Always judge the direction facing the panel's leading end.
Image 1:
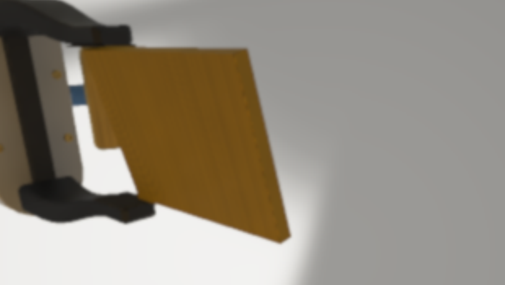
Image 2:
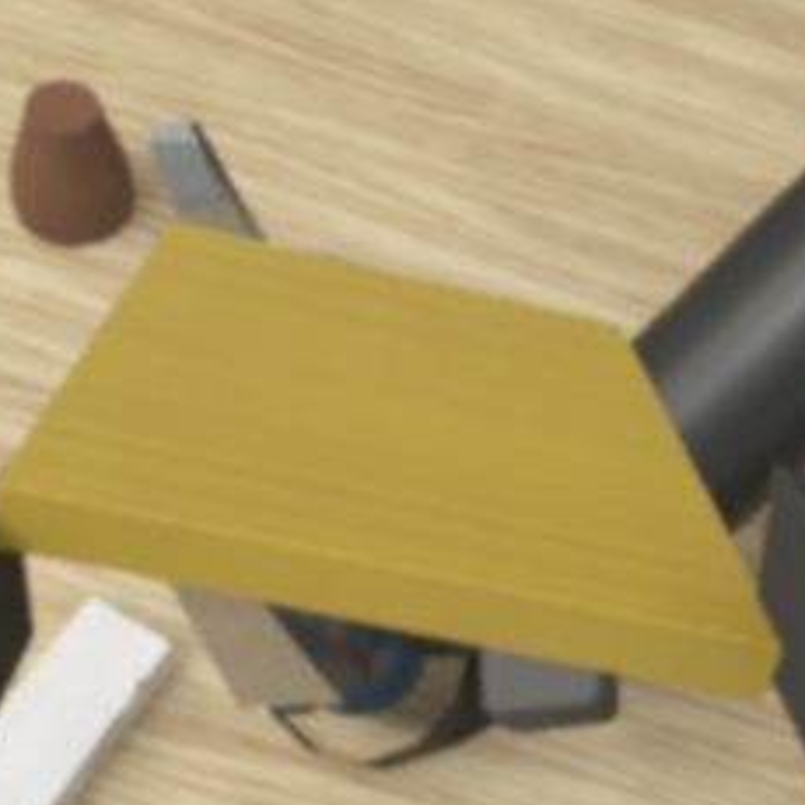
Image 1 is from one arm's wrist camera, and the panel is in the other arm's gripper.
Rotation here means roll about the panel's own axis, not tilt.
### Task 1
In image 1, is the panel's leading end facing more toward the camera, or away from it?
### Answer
Toward
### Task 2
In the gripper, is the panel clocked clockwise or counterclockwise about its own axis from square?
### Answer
Counterclockwise
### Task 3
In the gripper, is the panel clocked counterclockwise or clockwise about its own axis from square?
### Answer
Counterclockwise
